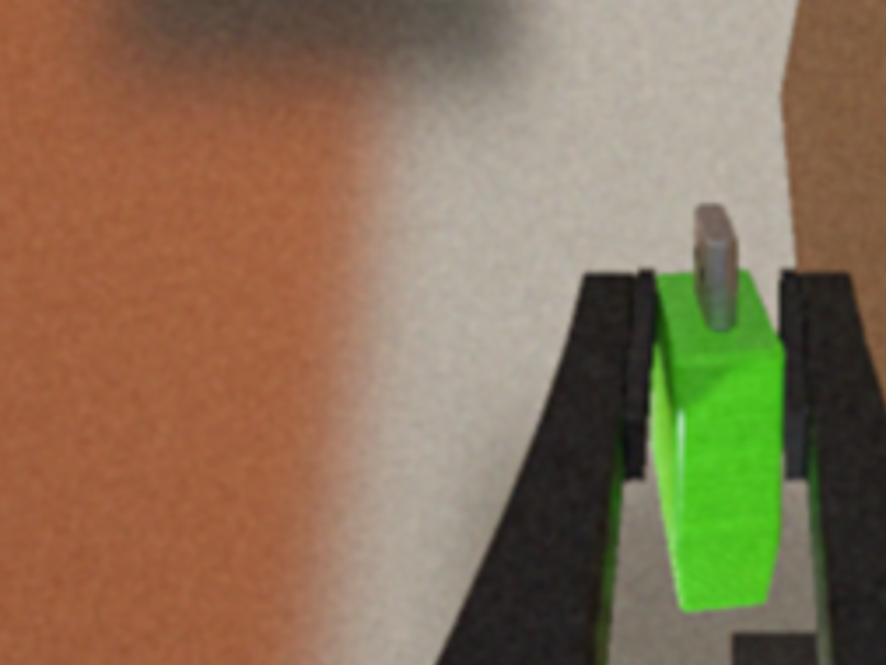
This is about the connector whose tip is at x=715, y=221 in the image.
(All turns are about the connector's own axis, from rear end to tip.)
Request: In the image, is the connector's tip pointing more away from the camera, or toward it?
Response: Toward
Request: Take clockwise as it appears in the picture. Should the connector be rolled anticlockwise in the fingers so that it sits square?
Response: No
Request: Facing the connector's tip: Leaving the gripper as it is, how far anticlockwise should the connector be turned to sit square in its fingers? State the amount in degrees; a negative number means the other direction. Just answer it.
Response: -8.8
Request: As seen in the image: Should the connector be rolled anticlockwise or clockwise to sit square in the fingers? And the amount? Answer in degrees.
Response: 8.8° clockwise
